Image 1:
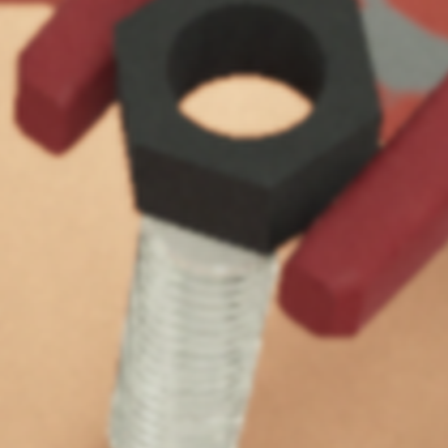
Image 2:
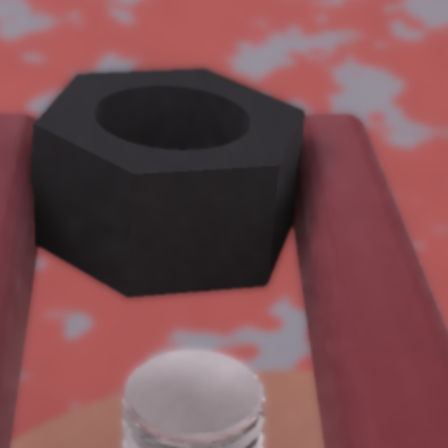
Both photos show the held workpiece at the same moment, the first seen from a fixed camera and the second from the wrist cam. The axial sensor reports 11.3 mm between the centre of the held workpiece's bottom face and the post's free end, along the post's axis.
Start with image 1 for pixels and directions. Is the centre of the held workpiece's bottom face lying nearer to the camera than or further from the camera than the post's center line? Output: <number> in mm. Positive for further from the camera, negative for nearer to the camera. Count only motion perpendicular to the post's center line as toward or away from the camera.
-2.2
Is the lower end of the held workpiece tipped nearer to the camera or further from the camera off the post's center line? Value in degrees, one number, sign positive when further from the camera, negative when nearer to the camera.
3
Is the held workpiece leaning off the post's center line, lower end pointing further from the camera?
yes
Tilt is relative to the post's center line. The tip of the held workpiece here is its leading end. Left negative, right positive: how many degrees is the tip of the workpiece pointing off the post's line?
6°
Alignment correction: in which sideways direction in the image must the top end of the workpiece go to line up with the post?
Right
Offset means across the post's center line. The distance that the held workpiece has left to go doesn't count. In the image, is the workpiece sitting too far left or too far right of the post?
Right
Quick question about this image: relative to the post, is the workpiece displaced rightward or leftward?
It's displaced rightward.
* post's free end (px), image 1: (214, 211)
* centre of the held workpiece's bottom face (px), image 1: (245, 142)
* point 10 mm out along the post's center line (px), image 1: (230, 125)
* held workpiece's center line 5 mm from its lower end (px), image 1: (245, 99)
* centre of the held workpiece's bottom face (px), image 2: (163, 234)
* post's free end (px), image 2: (193, 389)
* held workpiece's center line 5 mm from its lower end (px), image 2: (168, 165)
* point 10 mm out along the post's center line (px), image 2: (194, 264)
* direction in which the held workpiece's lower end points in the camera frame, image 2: [-0.07, 0.96, 0.26]
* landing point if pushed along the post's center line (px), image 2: (164, 376)
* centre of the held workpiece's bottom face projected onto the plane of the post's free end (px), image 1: (226, 240)
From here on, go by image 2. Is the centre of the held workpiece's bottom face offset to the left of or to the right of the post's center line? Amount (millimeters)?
2.0 mm left
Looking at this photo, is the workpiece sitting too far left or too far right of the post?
It's sitting too far left.
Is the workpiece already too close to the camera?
No
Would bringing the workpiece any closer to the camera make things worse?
No
